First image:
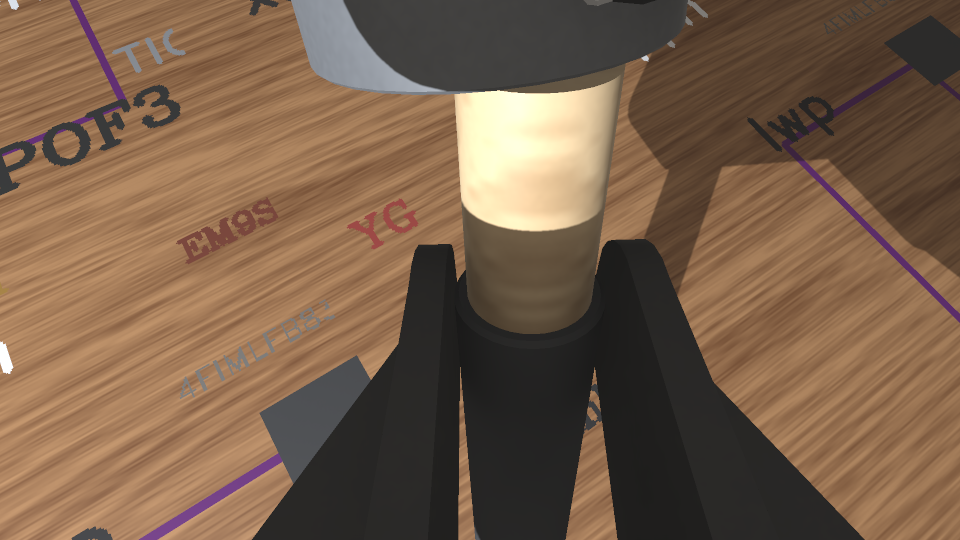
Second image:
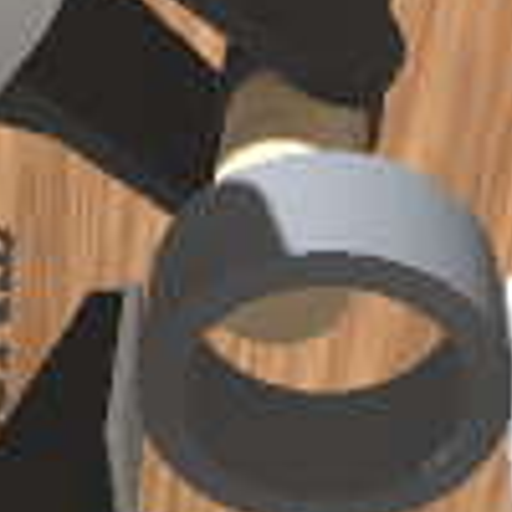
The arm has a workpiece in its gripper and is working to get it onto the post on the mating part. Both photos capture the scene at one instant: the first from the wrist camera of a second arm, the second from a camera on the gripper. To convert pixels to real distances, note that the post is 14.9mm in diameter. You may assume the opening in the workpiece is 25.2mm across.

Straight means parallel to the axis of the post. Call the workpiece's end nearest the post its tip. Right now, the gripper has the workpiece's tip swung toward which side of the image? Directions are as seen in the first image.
Right
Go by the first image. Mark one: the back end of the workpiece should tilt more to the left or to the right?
right
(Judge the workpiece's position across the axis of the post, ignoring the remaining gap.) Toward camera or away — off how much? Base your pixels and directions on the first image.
3.1 mm away from the camera.
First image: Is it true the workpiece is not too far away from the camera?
No
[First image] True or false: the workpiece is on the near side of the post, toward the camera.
False
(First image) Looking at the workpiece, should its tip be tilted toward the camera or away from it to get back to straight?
away
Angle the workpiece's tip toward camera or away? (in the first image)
away
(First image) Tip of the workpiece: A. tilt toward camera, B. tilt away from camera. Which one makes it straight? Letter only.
B
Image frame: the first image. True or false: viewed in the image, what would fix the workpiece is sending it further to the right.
True
